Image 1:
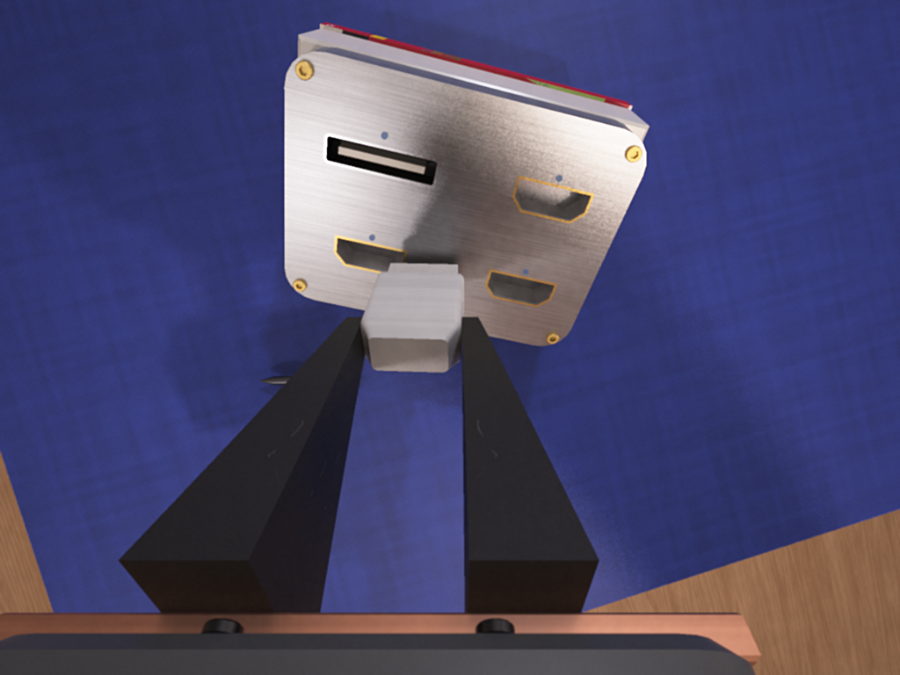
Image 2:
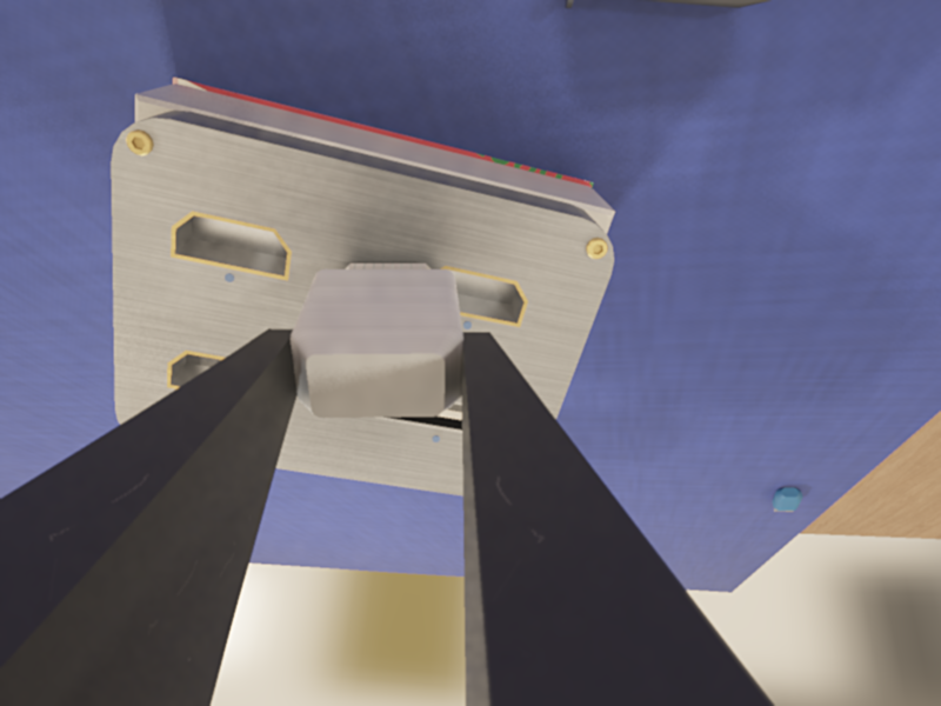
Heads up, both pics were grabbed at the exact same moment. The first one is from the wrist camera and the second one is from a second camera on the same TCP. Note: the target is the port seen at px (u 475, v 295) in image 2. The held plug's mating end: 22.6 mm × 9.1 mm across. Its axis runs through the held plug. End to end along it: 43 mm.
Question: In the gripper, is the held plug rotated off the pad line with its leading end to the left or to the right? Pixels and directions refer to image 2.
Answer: Left

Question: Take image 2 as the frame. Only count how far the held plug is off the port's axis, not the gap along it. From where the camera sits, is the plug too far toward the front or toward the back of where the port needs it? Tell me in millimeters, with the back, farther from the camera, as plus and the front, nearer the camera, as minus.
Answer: -5 mm

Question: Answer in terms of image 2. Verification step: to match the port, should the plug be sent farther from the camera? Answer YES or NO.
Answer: YES

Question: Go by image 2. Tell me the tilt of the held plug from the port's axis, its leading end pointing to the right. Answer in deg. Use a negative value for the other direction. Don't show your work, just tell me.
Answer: 0

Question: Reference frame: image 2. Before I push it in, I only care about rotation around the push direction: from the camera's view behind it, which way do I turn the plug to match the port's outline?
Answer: Clockwise
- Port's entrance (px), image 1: x=369, y=257
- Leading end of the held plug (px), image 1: x=424, y=275
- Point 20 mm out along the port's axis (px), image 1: x=357, y=287
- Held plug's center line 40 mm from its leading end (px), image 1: x=410, y=348
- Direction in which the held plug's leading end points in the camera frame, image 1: [0.05, -0.60, 0.80]
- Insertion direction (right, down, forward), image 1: [0.05, -0.60, 0.80]
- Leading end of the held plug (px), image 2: x=388, y=283
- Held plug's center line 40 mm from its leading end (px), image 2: x=378, y=377
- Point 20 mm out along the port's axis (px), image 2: x=483, y=335
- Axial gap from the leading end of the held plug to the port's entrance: 4 mm
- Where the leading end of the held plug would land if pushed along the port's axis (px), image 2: x=389, y=276
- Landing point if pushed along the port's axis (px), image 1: x=425, y=269
